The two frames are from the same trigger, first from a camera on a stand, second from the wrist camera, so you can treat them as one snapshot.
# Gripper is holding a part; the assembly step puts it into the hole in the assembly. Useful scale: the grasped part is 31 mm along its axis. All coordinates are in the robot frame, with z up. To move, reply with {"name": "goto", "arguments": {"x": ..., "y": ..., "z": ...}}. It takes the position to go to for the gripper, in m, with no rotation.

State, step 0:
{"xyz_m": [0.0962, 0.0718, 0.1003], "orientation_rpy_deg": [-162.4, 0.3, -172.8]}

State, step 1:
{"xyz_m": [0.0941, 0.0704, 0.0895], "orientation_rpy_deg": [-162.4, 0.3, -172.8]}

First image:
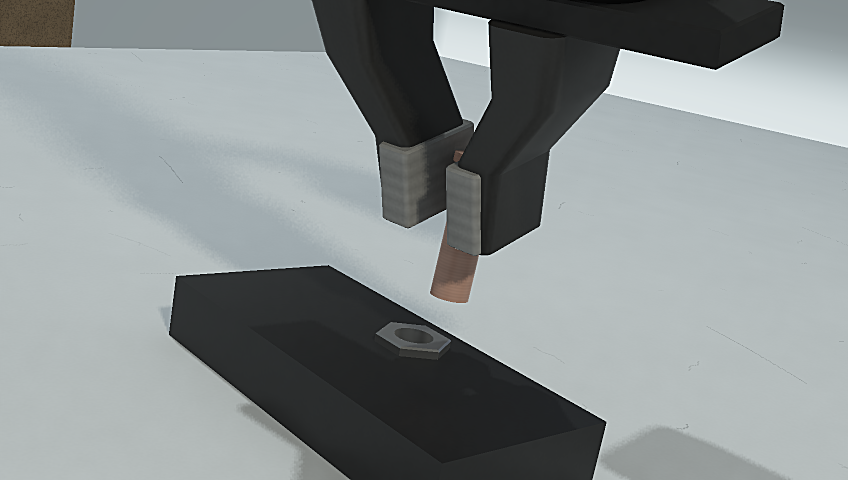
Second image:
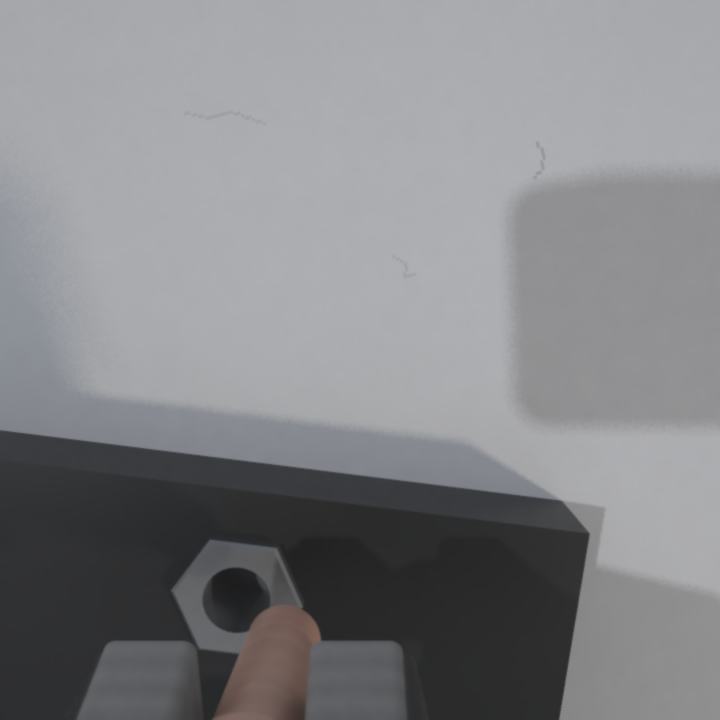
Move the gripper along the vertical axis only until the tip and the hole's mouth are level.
{"name": "goto", "arguments": {"x": 0.0941, "y": 0.0704, "z": 0.0776}}
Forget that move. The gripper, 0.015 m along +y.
{"name": "goto", "arguments": {"x": 0.0941, "y": 0.0854, "z": 0.0895}}
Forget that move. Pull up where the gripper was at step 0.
[0.0962, 0.0718, 0.1003]
